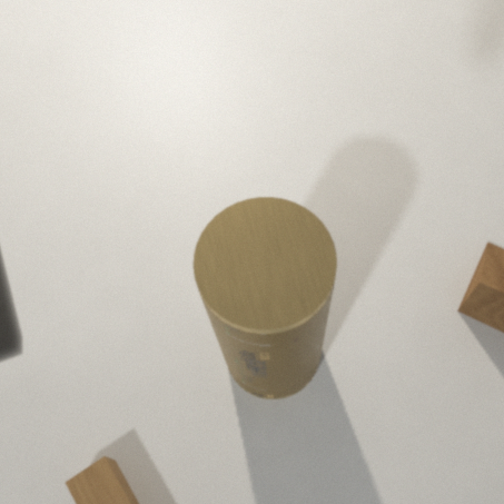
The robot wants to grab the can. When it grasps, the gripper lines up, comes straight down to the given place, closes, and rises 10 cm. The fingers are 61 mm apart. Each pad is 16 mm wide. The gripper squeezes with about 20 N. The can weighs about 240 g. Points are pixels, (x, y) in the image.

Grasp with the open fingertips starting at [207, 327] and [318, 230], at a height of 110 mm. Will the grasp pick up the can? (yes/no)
yes
